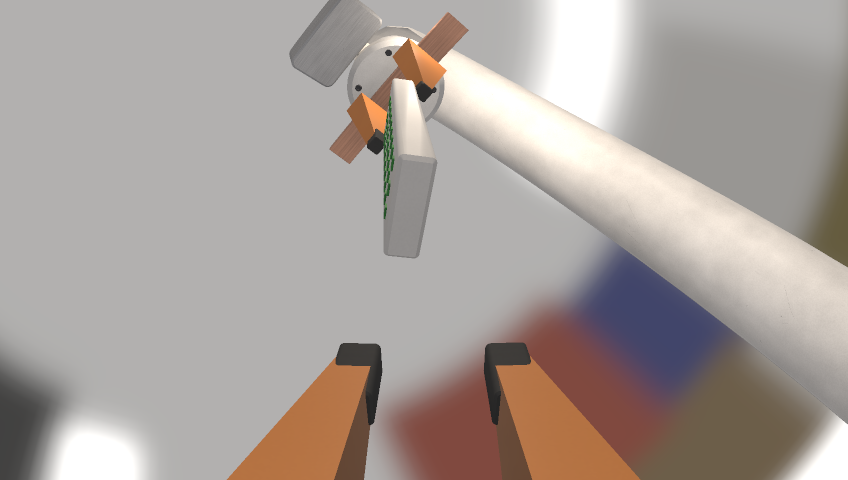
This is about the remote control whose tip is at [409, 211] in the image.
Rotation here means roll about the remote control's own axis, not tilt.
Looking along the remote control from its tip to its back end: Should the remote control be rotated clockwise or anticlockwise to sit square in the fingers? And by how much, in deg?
32° clockwise
